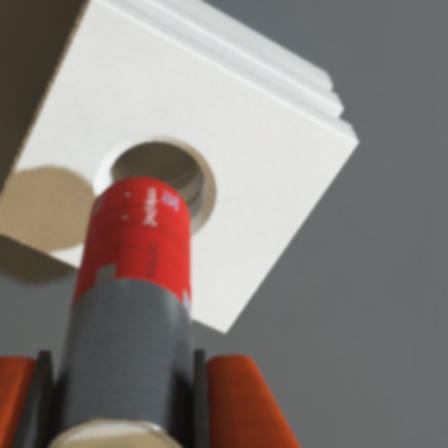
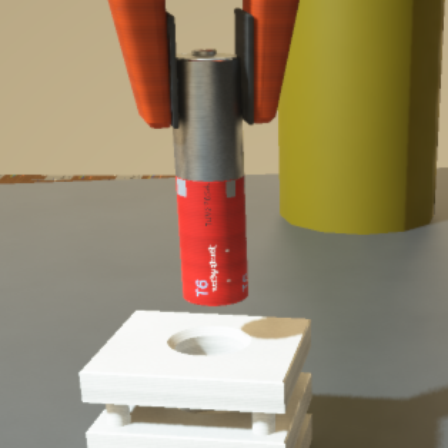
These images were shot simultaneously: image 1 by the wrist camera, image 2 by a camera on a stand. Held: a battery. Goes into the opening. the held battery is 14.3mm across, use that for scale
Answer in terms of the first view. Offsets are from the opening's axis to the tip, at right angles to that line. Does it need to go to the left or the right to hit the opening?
right
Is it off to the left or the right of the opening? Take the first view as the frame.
left
